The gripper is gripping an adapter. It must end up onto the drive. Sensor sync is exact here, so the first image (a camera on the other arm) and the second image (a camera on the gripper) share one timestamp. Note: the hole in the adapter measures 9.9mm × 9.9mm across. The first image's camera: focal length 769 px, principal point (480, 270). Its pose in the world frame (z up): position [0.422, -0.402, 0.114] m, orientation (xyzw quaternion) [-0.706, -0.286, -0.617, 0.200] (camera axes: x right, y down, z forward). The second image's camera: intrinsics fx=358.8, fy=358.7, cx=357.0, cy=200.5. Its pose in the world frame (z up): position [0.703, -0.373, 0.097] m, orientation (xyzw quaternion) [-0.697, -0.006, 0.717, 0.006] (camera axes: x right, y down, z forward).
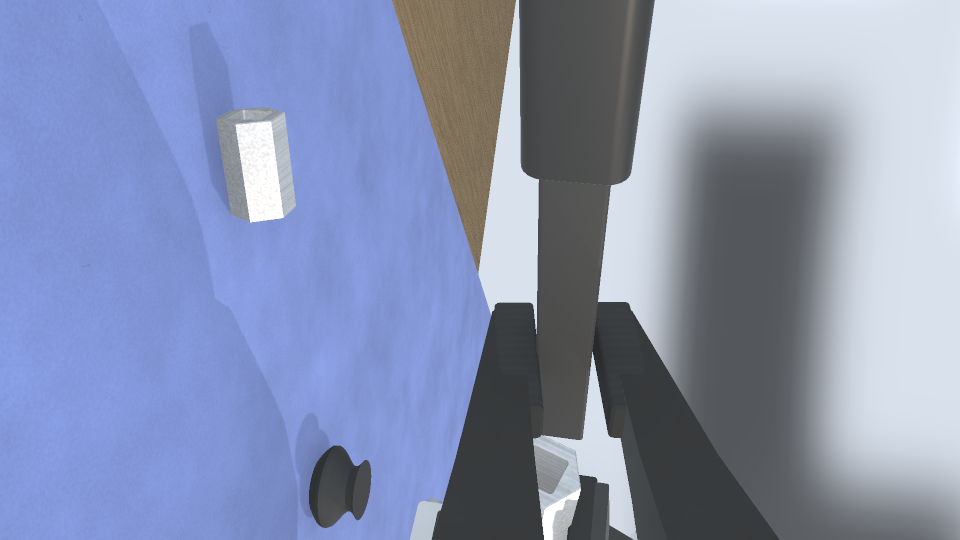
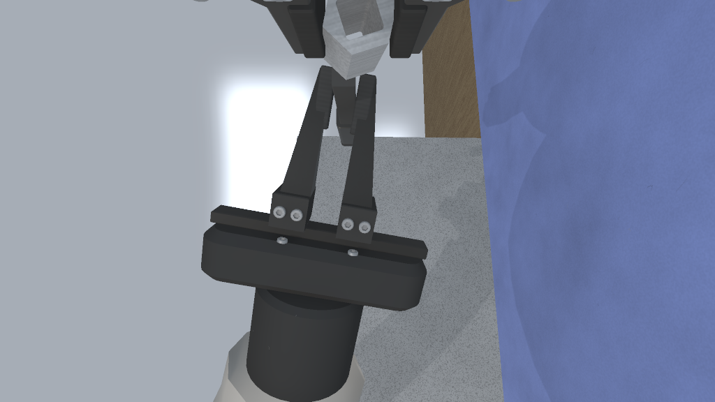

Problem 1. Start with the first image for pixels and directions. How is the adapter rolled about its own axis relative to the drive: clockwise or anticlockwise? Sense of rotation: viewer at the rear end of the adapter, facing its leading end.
Anticlockwise
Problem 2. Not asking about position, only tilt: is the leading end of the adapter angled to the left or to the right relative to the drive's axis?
Right
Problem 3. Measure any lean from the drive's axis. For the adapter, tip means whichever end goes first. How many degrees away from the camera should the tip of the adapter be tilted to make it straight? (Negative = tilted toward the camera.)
-7°
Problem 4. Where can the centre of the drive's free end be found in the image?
(561, 416)
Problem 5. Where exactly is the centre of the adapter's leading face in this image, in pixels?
(541, 468)
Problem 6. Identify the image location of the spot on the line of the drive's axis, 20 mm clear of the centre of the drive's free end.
(558, 461)
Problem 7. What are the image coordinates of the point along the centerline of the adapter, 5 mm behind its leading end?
(538, 480)
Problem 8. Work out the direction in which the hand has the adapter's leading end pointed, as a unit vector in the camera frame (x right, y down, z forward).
[0.05, -0.72, -0.69]
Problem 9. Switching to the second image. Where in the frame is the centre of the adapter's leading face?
(351, 50)
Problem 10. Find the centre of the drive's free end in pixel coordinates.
(343, 74)
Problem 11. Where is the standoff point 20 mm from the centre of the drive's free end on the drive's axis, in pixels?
(341, 54)
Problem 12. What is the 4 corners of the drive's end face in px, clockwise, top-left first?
(331, 62), (355, 62), (355, 86), (331, 86)
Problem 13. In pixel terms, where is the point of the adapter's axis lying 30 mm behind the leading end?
(359, 15)
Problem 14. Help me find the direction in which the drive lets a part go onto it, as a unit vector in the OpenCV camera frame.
[0.00, 0.00, 1.00]
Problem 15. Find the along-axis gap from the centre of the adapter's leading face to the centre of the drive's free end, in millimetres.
24 mm
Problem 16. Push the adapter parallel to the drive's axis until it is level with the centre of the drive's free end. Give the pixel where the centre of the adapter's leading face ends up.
(352, 75)
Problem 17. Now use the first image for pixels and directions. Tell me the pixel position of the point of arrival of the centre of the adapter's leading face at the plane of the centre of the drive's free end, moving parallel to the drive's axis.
(542, 415)
